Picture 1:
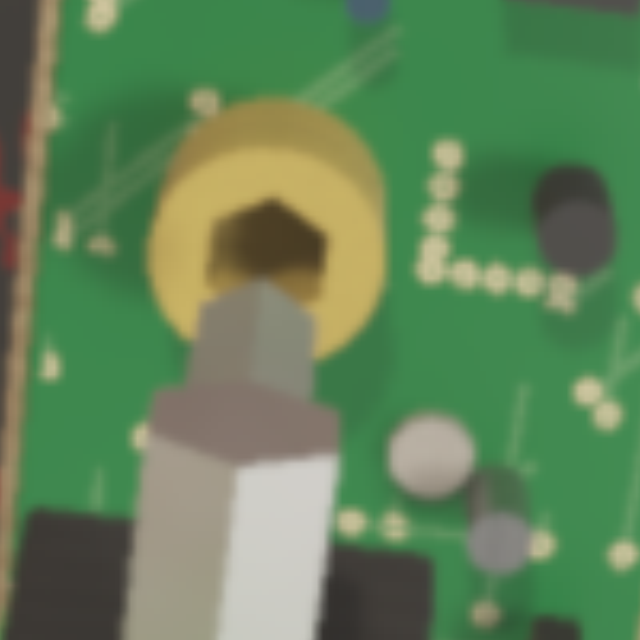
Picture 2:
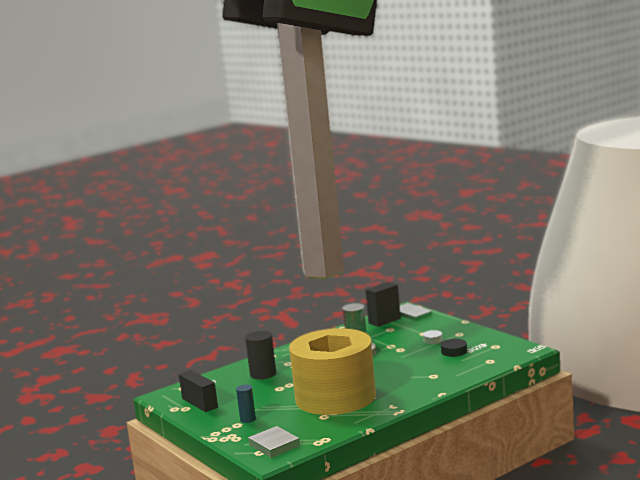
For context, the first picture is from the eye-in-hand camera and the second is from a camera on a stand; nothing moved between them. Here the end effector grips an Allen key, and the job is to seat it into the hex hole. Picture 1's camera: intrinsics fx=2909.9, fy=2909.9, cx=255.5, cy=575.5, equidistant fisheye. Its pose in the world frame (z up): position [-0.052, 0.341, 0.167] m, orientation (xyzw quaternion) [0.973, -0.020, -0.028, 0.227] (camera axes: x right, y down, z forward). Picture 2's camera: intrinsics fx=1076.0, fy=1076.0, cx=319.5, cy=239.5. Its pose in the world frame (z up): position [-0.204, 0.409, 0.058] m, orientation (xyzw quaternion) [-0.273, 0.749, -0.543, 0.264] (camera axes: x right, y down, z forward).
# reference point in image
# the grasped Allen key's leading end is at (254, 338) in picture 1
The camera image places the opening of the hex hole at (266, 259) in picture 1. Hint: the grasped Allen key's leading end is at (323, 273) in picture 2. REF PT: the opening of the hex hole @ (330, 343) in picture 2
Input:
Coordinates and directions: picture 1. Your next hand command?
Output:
It's lined up and straight, so slide it straight in.
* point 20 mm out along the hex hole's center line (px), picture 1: (253, 371)
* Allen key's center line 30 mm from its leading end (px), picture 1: (229, 545)
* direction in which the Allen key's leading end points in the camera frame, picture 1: [0.05, -0.45, 0.89]
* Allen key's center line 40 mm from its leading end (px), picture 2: (302, 61)
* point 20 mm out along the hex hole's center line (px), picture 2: (319, 244)
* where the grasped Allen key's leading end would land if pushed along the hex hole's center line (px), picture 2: (330, 343)
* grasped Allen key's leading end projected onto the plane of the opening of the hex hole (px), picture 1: (264, 260)
